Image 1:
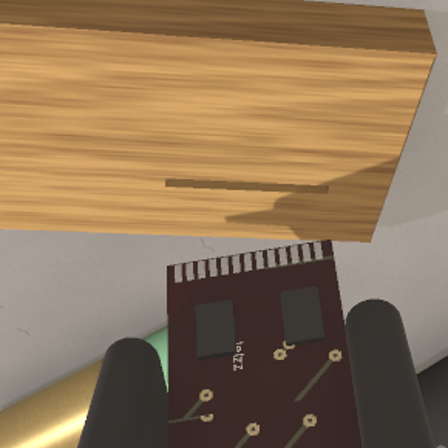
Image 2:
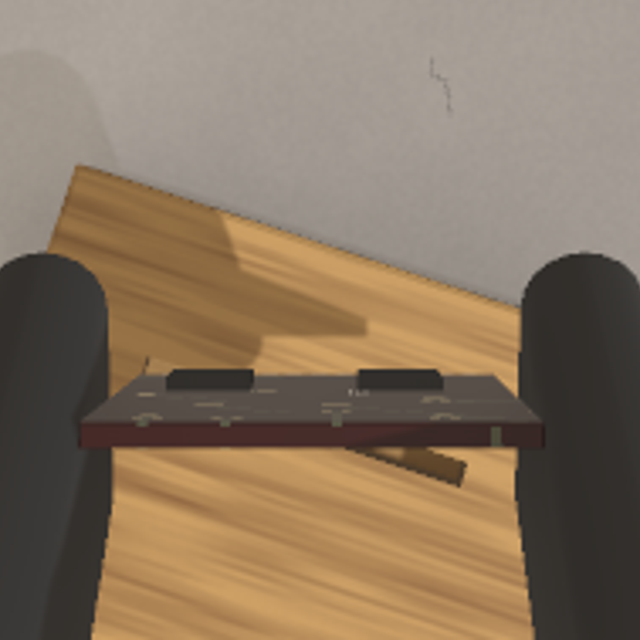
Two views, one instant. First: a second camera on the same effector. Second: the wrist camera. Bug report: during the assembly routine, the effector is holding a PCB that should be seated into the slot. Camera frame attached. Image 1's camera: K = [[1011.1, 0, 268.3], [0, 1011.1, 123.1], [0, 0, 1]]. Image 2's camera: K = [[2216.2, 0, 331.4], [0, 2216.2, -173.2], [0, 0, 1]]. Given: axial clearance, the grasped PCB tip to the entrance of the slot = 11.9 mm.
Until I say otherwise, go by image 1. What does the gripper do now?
Roll the PCB 18° clockwise, as seen from its back end. Shift the PCB 1 mm to the right and 4 mm toward the viewer. Then slide it straight in.
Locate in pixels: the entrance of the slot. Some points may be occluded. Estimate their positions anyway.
(247, 186)
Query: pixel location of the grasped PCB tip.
(249, 254)
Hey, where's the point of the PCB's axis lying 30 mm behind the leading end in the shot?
(262, 413)
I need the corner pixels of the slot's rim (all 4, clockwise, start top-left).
(165, 178), (329, 185), (327, 194), (164, 186)
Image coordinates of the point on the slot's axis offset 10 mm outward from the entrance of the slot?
(251, 230)
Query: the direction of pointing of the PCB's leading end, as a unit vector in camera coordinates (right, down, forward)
[-0.08, -0.70, 0.71]
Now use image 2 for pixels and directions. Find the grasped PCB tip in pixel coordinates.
(316, 383)
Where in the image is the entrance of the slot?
(303, 421)
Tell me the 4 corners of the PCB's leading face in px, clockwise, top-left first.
(141, 373), (491, 373), (492, 393), (141, 393)
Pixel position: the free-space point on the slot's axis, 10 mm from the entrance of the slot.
(301, 432)
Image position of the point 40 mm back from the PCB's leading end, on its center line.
(312, 428)
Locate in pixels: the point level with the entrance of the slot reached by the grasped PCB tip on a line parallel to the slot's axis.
(317, 373)
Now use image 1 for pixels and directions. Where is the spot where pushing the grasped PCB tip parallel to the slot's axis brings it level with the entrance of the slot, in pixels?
(244, 202)
